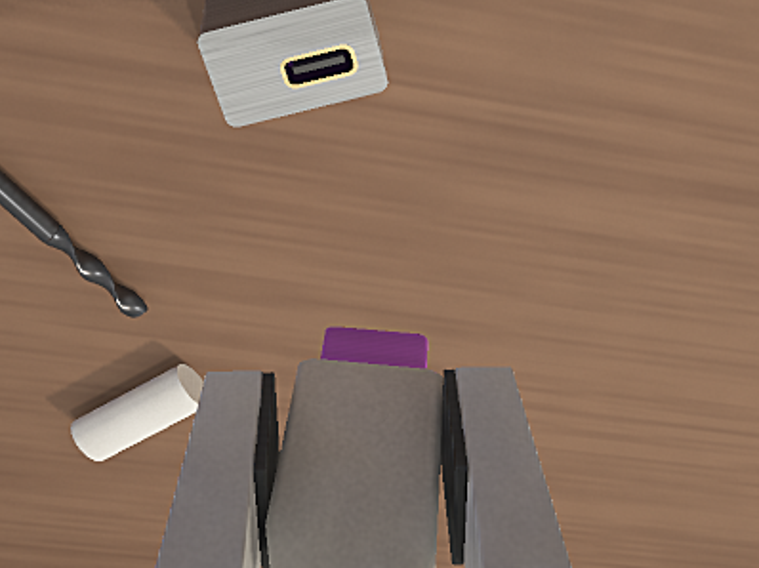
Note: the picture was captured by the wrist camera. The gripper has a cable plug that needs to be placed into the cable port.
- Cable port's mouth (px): (319, 66)
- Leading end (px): (376, 342)
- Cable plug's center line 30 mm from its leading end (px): (349, 556)
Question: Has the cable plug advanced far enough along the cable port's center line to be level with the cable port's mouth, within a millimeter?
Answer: No
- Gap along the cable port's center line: 84 mm
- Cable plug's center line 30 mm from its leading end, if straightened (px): (398, 542)
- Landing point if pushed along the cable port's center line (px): (344, 57)
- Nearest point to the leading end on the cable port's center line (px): (336, 355)
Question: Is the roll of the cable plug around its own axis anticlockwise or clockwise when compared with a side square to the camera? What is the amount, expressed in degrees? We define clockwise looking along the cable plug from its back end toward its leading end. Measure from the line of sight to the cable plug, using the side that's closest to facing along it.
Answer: Anticlockwise, 5°
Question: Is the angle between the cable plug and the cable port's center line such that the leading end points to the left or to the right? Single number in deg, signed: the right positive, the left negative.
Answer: 11
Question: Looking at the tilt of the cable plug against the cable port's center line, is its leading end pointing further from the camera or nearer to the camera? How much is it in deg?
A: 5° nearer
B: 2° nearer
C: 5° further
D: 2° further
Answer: A
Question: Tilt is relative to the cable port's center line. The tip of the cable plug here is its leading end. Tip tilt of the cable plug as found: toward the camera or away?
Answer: As found, the tip is tilted 5° toward the camera.
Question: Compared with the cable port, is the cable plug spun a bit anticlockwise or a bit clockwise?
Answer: clockwise
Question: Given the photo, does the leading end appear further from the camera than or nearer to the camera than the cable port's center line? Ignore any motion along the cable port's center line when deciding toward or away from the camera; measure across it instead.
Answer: Nearer
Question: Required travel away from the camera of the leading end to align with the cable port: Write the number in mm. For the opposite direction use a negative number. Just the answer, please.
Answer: 2
